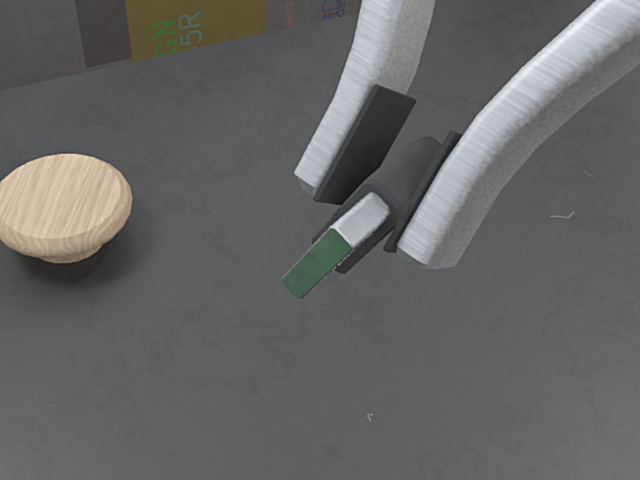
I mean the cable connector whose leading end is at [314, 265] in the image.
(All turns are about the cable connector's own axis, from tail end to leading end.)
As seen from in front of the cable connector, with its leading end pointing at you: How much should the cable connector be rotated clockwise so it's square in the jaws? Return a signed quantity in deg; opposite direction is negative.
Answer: -27
